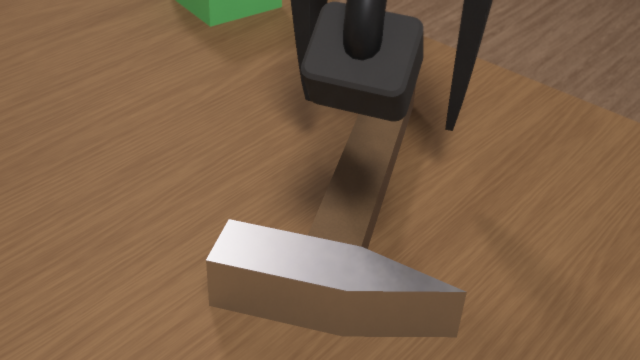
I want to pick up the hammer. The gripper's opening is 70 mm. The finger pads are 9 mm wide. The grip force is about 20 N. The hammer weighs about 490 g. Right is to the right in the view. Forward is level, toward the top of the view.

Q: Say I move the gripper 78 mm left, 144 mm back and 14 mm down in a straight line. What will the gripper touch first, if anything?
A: The hammer
